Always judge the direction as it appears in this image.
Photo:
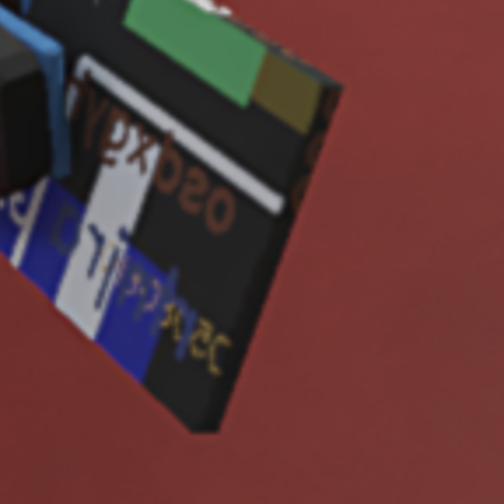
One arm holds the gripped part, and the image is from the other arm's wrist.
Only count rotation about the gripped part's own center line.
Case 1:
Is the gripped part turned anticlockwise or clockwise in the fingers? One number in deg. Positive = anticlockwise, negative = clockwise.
-25.3
